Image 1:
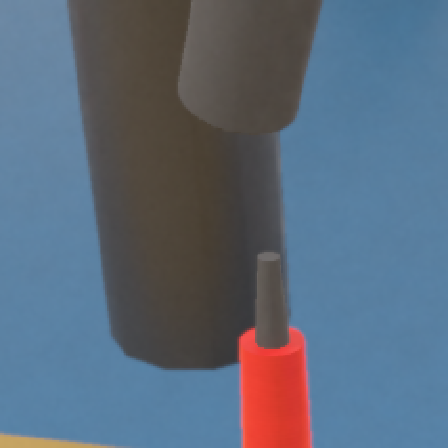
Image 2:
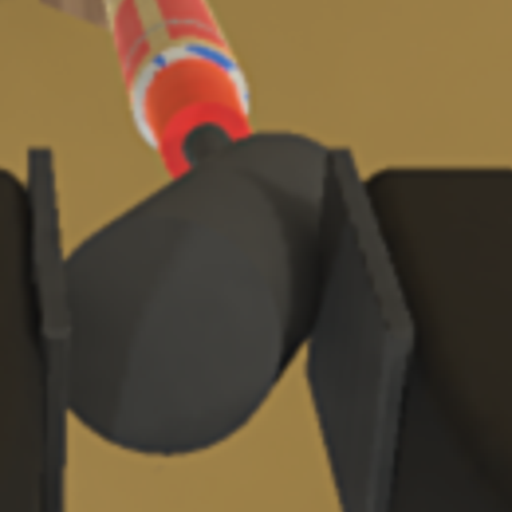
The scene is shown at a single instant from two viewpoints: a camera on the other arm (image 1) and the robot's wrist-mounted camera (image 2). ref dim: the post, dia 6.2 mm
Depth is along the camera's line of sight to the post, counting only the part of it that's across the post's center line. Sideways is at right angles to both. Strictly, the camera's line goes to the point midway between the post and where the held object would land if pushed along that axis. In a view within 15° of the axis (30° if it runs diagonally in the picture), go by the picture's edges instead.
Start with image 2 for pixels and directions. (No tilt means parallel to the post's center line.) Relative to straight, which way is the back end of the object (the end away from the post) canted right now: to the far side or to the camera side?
Camera side

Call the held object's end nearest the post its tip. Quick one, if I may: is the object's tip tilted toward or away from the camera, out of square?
Away

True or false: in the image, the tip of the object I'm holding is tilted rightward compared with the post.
True

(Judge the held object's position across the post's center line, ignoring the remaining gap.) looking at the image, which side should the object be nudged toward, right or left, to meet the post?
left
